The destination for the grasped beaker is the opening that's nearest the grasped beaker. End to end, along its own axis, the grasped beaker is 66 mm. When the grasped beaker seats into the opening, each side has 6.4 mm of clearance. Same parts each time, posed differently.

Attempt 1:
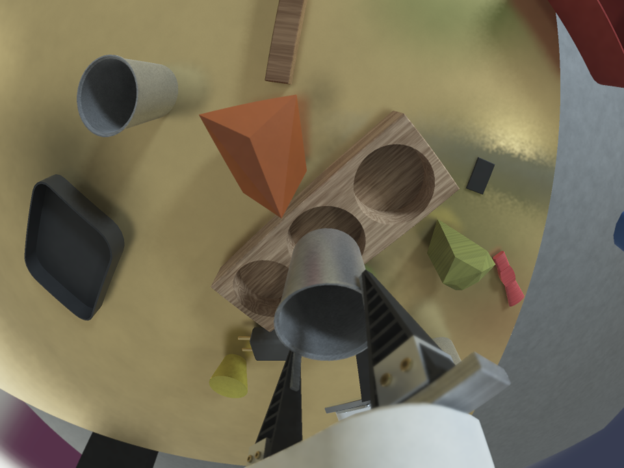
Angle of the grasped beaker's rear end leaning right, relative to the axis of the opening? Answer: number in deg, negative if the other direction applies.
0
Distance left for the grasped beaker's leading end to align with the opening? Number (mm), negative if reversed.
0.0
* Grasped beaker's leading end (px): (326, 259)

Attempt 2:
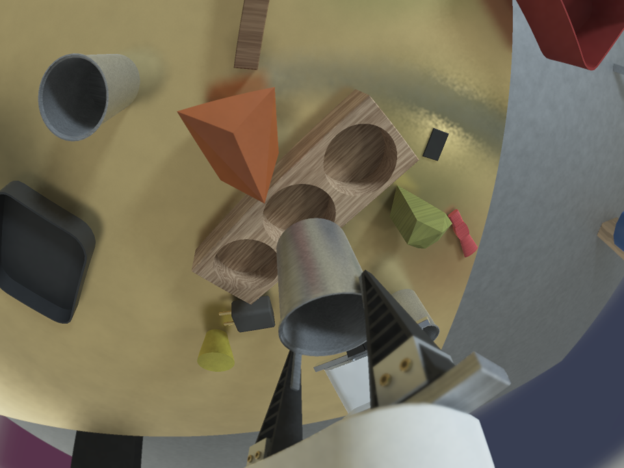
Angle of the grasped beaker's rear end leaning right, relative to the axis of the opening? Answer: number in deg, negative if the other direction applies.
-2
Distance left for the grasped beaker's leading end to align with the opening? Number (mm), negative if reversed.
2.5
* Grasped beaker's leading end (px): (312, 248)

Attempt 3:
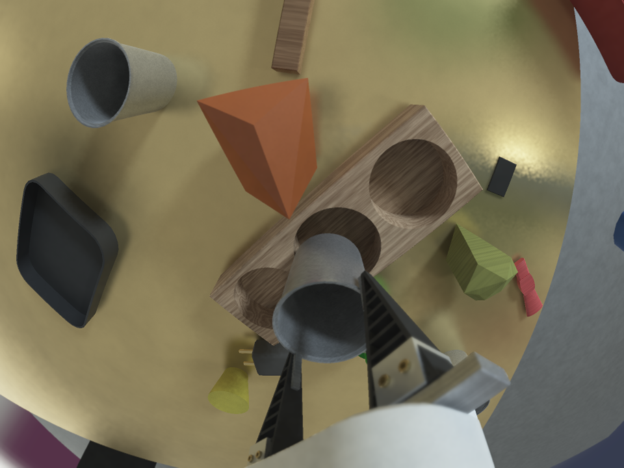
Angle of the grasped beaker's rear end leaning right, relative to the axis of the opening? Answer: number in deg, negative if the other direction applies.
-1
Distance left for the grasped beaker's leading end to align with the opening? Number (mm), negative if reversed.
-7.1
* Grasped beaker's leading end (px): (327, 264)

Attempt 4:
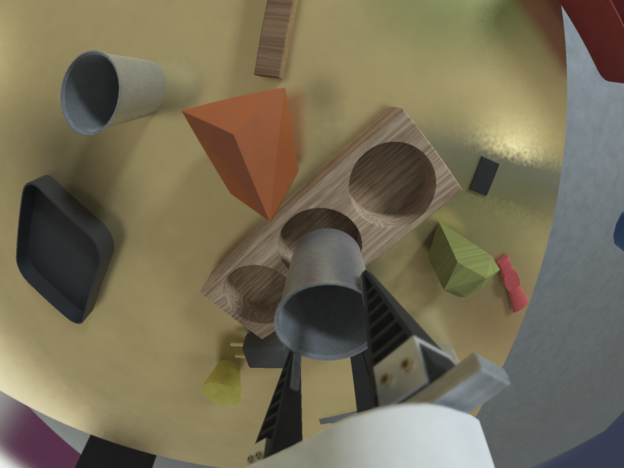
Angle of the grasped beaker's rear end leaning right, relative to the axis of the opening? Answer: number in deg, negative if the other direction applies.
0
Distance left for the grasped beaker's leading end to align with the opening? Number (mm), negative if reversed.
4.9
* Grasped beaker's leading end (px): (326, 259)

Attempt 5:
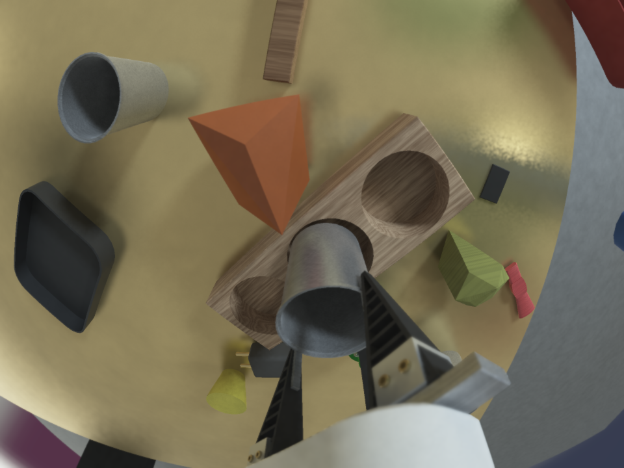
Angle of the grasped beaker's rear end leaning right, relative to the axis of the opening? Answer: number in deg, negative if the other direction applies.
1
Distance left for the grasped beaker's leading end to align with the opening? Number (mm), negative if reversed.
-3.4
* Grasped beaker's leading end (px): (325, 253)

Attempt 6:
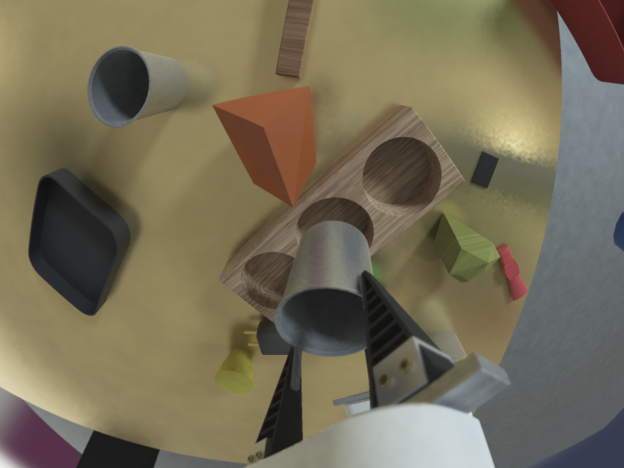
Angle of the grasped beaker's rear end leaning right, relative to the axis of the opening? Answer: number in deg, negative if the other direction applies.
-4
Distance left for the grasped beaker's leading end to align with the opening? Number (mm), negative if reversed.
-1.9
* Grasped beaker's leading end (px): (333, 251)
